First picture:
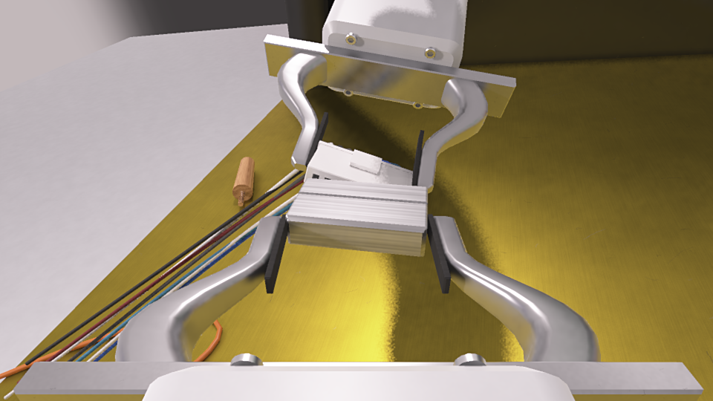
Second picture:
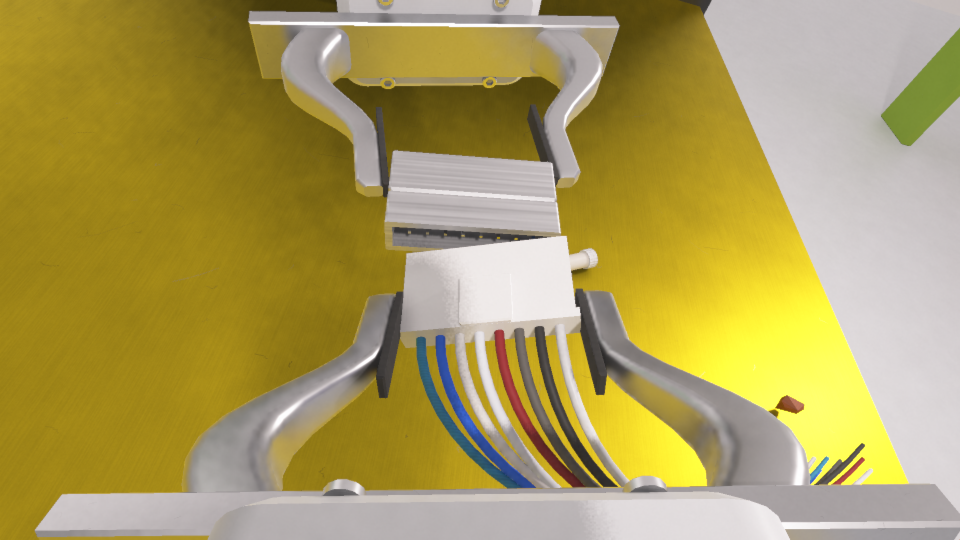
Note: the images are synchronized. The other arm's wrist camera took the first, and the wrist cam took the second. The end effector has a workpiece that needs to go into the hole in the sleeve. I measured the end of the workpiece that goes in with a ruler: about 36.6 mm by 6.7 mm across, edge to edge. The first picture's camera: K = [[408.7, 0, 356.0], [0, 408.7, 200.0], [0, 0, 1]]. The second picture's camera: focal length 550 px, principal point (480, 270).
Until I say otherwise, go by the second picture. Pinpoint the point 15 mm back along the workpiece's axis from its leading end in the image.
(488, 308)
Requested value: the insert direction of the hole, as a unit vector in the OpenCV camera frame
[-0.01, -0.82, 0.57]
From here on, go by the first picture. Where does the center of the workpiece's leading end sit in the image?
(356, 190)
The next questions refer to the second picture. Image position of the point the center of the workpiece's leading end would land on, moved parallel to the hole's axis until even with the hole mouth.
(487, 242)
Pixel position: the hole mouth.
(472, 241)
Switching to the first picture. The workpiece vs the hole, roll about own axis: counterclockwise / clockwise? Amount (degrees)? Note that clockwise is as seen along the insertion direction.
16° counterclockwise
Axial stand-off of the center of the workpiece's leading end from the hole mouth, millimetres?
3.0 mm
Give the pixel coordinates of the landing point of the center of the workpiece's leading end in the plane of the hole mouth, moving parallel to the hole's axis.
(355, 195)
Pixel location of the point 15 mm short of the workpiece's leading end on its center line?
(362, 171)
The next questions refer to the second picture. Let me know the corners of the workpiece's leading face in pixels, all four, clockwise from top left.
(406, 252), (566, 234), (567, 252), (414, 268)
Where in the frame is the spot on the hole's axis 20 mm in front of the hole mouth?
(472, 315)
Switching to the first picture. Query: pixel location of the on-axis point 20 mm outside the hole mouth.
(372, 169)
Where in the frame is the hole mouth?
(365, 196)
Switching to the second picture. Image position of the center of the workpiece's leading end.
(487, 252)
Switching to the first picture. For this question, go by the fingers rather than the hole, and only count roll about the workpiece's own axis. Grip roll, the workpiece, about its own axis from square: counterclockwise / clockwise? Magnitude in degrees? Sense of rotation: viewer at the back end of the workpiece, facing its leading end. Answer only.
8° counterclockwise
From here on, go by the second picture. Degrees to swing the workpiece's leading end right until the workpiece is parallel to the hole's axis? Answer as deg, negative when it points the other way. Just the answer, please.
0
